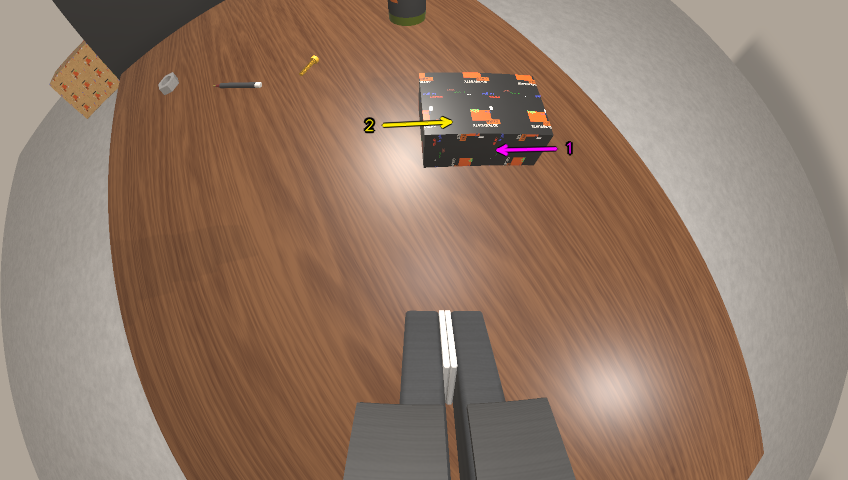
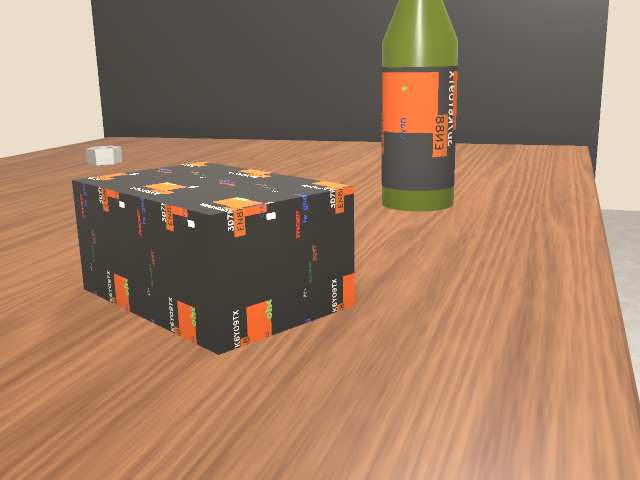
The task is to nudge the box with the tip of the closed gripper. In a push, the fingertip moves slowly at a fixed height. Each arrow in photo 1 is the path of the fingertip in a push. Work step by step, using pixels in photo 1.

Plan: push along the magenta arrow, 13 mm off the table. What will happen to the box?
Center of mass: (480, 118)
Path: (555, 148) to (498, 150)
Looking along the push, its line passes 29 mm left of the center of mass.
Pushing on the left turns it clockwise.
Answer: It slides, and turns clockwise by about 25° (seen from above).
